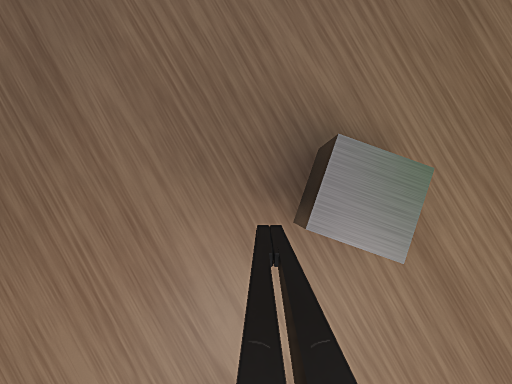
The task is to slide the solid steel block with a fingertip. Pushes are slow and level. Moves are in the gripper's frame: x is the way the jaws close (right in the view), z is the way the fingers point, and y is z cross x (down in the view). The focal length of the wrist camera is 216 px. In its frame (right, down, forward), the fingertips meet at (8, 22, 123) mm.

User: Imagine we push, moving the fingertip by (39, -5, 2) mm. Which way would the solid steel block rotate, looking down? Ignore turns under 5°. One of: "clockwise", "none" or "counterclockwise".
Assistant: counterclockwise

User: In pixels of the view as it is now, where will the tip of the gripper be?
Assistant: (337, 220)

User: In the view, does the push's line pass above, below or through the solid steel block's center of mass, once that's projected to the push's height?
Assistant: Below it

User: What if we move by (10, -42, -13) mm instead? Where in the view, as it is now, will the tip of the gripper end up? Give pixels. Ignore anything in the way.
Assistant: (297, 165)

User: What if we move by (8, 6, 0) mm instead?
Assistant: (281, 238)

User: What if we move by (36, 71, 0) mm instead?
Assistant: (317, 319)

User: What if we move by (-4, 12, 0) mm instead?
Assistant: (262, 248)

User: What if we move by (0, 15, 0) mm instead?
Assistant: (268, 252)

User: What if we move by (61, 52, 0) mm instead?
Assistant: (358, 298)
